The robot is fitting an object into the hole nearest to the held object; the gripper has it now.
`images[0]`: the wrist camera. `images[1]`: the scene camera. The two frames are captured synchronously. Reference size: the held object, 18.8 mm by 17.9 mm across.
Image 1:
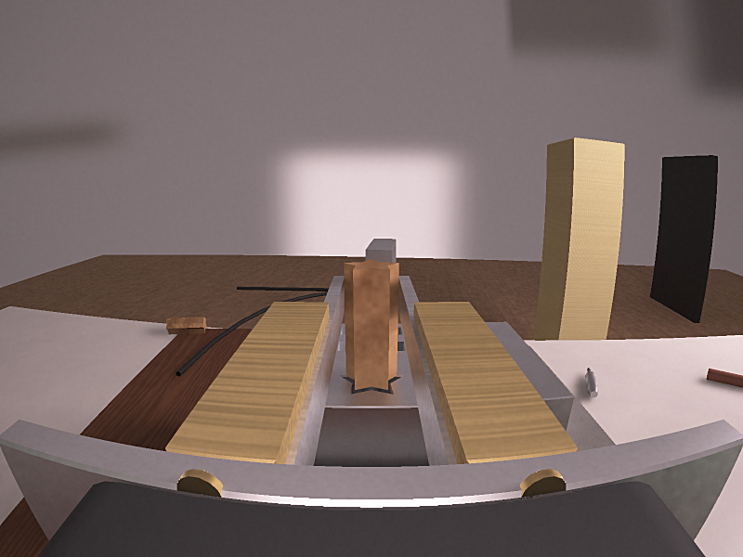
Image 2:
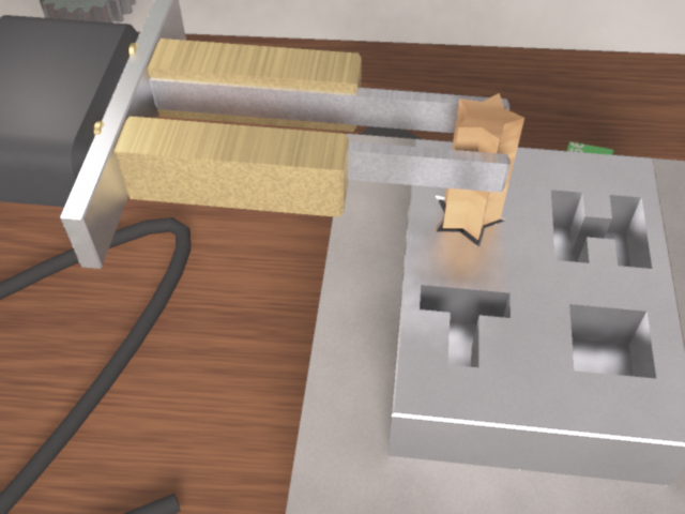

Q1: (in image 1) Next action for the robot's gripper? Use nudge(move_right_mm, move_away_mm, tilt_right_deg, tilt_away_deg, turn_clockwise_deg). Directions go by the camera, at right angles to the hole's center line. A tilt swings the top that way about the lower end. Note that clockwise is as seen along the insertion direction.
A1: nudge(0.0, -0.5, 0, 0, 0)
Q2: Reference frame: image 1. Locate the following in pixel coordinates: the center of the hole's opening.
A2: [371, 380]
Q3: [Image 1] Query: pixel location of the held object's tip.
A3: [371, 379]
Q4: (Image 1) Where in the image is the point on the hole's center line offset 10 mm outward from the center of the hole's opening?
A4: [371, 355]
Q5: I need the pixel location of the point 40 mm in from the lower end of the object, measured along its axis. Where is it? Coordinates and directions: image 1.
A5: [371, 272]
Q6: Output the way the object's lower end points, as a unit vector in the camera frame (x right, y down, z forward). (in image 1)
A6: [0.00, 0.97, 0.24]
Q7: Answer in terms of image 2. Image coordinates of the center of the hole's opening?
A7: [467, 216]
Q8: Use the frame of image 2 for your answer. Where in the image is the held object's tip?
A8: [468, 216]
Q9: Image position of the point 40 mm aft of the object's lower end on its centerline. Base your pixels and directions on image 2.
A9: [486, 122]
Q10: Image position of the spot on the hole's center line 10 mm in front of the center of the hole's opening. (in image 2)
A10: [471, 195]
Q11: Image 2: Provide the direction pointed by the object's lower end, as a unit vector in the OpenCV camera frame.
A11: [-0.01, 0.61, 0.79]
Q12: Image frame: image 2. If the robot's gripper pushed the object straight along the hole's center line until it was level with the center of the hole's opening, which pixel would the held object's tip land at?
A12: [468, 216]
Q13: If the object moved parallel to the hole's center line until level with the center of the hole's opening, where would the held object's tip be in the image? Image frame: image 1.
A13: [371, 379]
